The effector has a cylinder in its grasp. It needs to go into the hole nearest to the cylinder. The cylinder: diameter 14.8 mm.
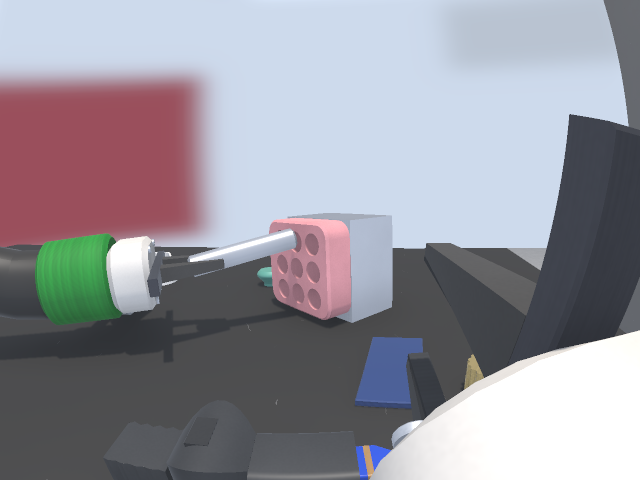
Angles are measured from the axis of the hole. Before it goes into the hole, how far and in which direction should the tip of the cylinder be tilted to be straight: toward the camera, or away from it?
18° away from the camera
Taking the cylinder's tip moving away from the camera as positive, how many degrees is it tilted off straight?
-18°
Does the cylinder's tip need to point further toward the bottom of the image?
Yes
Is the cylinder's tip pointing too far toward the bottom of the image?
No
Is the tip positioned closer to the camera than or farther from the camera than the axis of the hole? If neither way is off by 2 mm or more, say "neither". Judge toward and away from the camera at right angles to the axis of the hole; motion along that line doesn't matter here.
closer
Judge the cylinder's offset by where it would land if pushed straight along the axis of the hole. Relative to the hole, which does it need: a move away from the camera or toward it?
away
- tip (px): (294, 237)
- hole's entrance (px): (295, 242)
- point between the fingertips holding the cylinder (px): (222, 260)
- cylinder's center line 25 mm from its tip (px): (261, 246)
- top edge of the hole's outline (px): (293, 231)
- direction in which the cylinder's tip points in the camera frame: [0.91, -0.26, 0.34]
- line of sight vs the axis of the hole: 56°
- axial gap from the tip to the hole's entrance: 2.8 mm
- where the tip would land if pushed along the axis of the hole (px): (297, 237)
